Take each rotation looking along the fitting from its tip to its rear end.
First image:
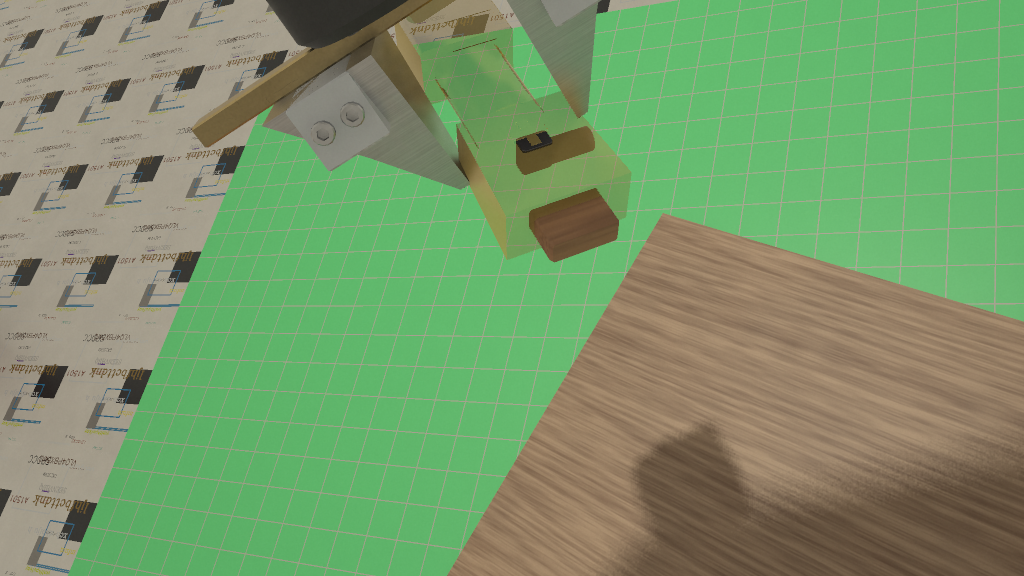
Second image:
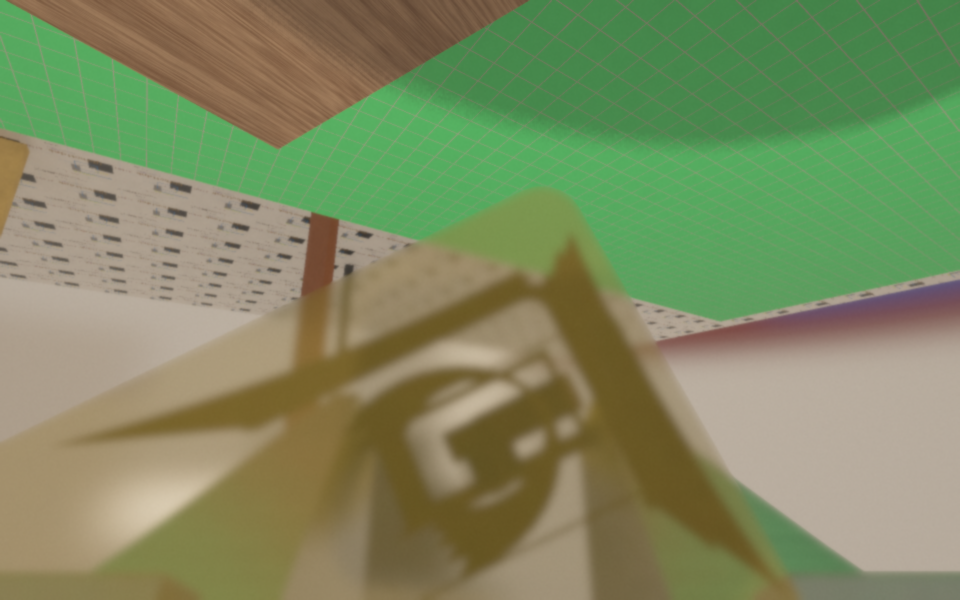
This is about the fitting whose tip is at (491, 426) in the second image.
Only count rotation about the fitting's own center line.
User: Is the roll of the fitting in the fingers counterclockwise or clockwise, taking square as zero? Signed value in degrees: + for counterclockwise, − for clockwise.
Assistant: -25.3
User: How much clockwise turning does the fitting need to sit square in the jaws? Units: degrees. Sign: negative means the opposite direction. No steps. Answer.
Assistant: -25.3
